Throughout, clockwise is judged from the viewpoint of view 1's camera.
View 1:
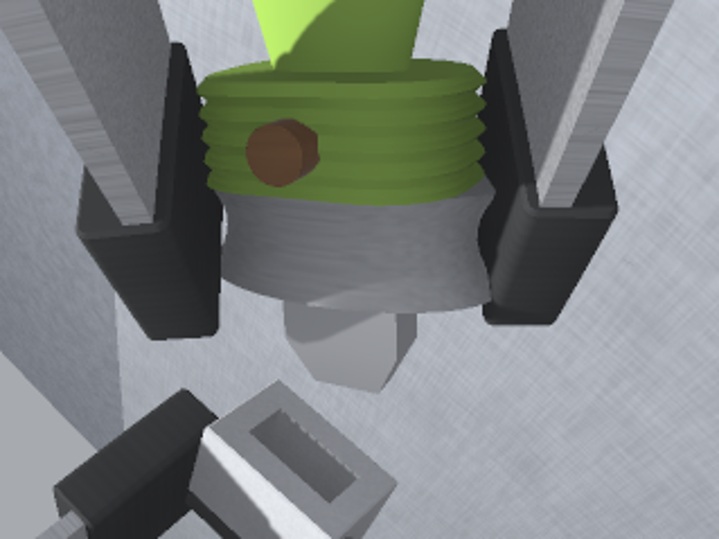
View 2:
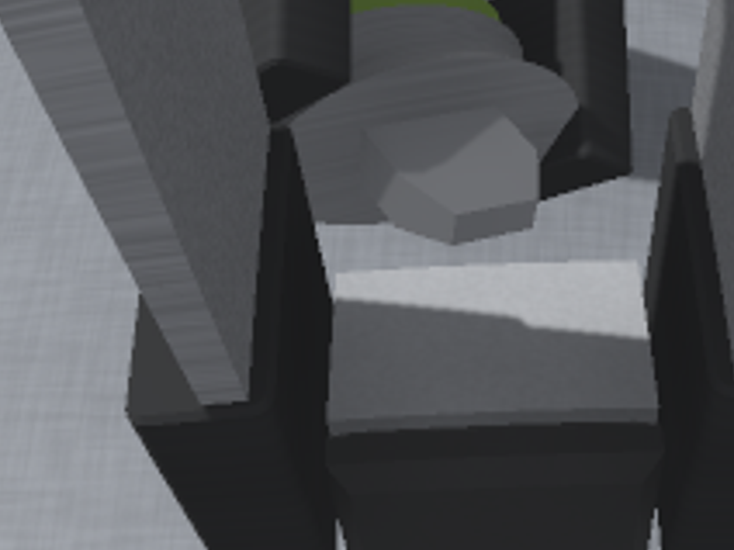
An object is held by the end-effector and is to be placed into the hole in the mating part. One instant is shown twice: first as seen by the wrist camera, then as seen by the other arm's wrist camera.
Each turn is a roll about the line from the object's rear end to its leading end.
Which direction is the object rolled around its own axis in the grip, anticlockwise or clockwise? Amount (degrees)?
27° clockwise
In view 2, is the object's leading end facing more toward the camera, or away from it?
Toward
